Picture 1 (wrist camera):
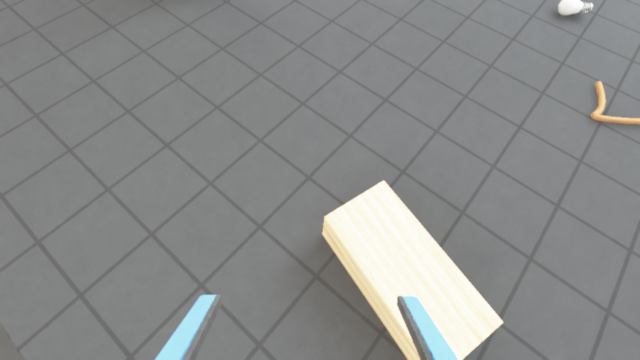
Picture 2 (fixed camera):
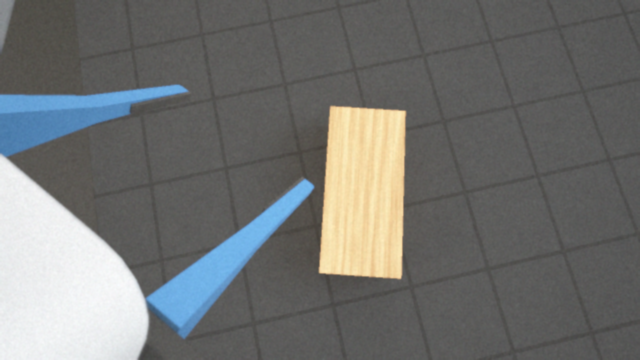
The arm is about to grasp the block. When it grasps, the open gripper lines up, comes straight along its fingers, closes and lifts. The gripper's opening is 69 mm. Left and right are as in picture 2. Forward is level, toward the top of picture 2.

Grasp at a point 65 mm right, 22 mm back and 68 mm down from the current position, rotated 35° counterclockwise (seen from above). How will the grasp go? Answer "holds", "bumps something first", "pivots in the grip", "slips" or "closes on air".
holds
